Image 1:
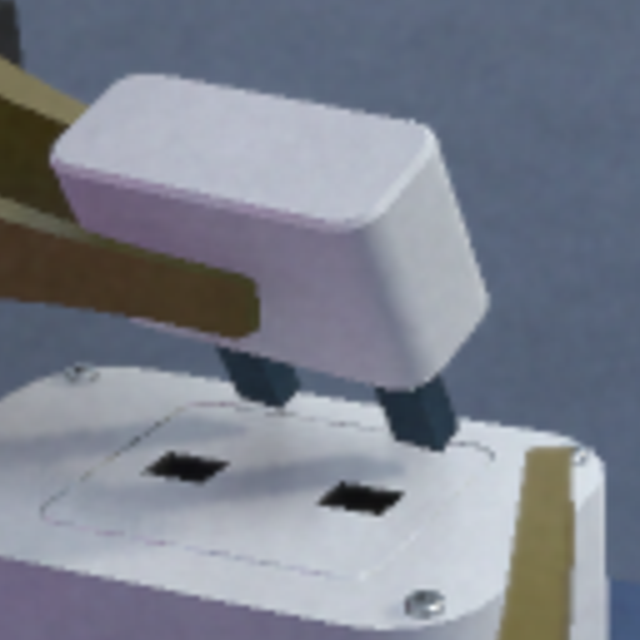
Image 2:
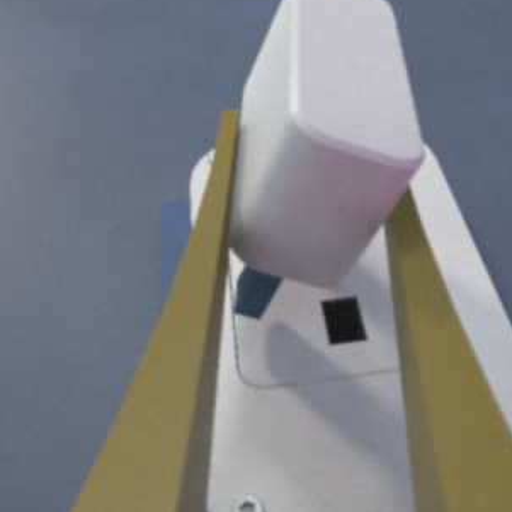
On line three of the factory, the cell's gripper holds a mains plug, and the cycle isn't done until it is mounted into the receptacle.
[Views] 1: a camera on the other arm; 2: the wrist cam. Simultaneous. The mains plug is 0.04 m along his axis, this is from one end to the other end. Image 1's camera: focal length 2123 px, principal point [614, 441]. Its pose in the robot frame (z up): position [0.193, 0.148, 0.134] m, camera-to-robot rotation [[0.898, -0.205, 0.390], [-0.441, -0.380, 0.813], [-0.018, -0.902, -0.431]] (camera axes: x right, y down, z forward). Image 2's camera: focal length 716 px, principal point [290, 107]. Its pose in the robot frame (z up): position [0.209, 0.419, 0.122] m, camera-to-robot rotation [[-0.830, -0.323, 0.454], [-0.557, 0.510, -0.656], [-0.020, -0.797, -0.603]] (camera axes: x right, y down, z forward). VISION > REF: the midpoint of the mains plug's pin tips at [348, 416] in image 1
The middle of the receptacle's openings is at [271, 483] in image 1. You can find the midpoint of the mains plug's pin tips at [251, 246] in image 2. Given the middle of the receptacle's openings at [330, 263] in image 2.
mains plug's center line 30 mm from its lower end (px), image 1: [266, 216]
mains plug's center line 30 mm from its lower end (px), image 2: [323, 106]
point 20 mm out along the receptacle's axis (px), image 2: [332, 172]
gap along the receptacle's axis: 3 mm
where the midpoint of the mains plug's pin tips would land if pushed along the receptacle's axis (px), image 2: [252, 259]
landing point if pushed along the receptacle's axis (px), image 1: [350, 440]

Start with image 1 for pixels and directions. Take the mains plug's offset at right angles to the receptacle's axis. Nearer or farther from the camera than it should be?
farther

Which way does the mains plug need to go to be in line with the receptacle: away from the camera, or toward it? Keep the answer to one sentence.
It needs to go toward the camera.

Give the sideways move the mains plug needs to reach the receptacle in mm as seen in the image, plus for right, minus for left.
-9 mm

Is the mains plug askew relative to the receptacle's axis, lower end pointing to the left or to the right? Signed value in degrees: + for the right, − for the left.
+13

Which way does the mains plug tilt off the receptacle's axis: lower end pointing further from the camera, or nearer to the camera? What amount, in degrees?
further, 18°

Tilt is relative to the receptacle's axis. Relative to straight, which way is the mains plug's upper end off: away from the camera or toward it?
Its upper end is off toward the camera.

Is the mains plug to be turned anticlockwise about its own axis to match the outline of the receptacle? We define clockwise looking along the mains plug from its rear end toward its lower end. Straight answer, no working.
yes

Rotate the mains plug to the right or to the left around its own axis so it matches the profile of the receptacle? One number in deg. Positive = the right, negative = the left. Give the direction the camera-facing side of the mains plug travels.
+8
